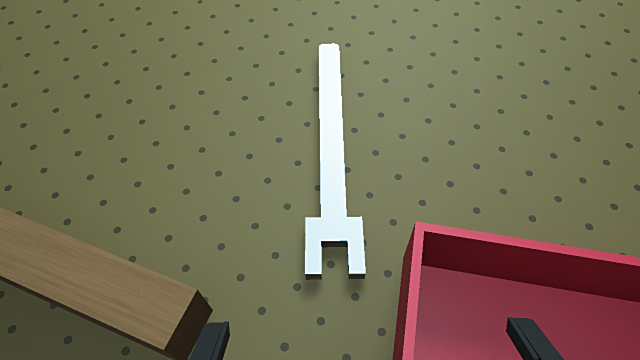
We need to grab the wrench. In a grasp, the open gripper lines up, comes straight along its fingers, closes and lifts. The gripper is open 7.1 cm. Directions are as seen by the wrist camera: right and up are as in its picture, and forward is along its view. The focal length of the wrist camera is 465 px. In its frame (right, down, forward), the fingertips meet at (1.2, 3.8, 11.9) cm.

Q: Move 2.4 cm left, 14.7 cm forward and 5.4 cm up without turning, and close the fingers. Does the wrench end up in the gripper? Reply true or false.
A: true

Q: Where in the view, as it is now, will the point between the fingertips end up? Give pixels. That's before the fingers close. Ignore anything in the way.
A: (298, 150)

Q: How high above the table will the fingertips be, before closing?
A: 0.8 cm

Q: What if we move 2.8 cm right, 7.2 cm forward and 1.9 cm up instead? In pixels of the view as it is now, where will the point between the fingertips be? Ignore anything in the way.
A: (417, 225)

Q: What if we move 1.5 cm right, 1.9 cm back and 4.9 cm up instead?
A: (446, 128)
